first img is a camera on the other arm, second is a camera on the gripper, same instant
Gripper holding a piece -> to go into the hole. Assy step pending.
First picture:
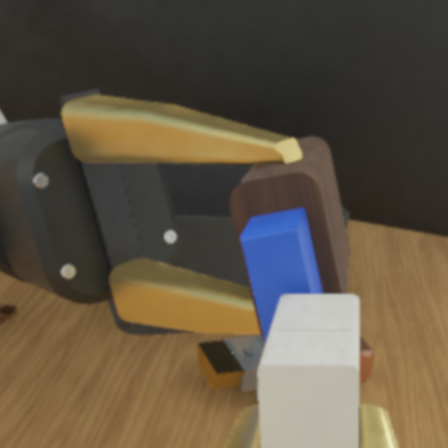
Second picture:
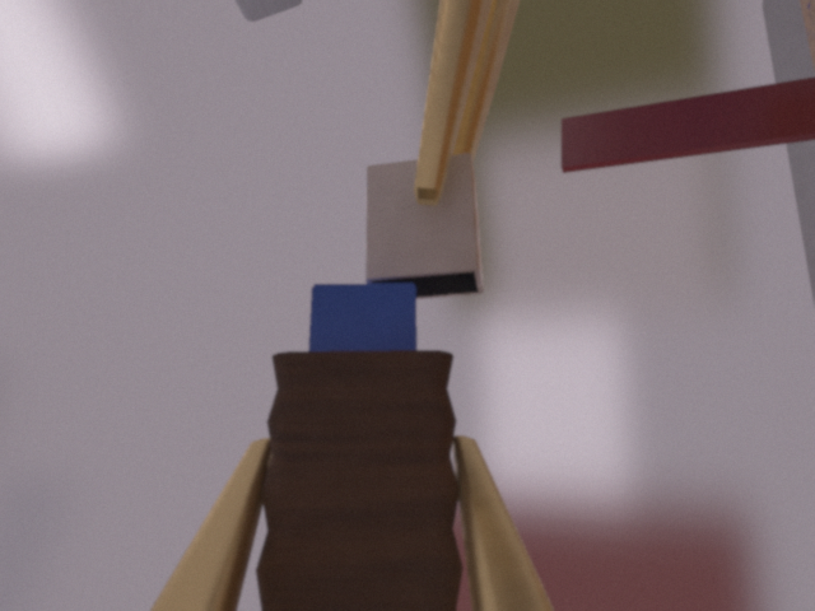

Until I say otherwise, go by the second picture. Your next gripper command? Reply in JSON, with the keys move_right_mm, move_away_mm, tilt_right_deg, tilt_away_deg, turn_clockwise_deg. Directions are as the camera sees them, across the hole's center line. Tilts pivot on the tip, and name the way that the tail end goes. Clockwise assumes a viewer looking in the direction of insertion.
{"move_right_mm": 14.7, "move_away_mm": 4.9, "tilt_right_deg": 0, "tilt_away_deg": 0, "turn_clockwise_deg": -11}

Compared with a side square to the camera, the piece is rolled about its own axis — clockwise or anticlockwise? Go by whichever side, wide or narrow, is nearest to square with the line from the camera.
anticlockwise

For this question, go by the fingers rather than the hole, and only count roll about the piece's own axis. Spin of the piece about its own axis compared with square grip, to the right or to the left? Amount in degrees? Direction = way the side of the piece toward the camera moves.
0 degrees
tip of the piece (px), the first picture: (281, 290)
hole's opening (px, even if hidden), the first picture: (320, 360)
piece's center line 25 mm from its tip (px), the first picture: (292, 254)
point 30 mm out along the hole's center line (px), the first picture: (327, 307)
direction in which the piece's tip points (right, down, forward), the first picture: [0.00, 0.25, -0.97]
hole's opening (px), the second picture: (425, 286)
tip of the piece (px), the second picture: (365, 293)
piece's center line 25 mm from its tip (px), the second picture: (363, 396)
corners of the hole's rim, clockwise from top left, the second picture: (370, 280), (474, 271), (478, 292), (382, 300)
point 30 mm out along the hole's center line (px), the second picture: (429, 407)
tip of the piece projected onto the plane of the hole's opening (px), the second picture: (365, 279)
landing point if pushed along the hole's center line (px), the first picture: (279, 296)
